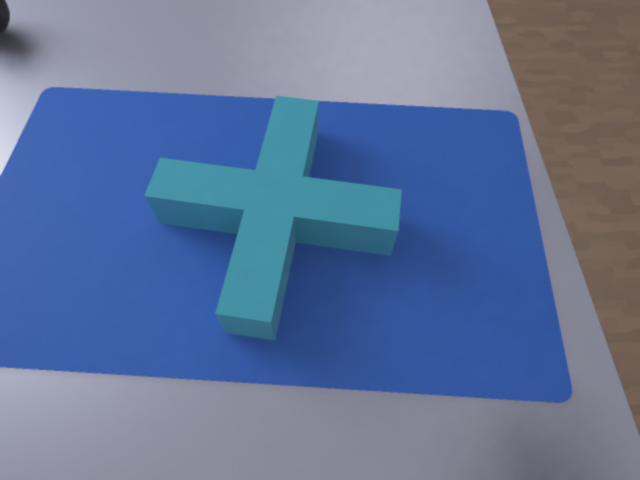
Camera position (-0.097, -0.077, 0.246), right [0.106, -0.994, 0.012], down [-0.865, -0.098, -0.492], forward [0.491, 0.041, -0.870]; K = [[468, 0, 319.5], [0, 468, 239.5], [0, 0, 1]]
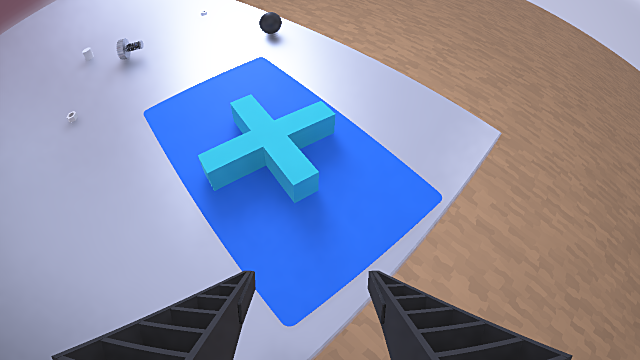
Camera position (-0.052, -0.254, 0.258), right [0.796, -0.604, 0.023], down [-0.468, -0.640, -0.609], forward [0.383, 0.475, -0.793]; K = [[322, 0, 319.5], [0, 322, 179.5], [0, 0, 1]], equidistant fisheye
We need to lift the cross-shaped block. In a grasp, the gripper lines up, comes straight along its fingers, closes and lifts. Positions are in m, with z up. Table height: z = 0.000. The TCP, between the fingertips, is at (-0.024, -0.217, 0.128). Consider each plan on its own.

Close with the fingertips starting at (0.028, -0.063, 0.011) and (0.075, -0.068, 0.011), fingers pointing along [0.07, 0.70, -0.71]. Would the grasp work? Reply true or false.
true

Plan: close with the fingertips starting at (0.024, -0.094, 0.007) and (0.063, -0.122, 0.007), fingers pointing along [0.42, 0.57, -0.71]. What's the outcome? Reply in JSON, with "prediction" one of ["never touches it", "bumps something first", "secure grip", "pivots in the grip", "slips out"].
{"prediction": "slips out"}

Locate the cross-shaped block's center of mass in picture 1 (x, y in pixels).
(275, 206)
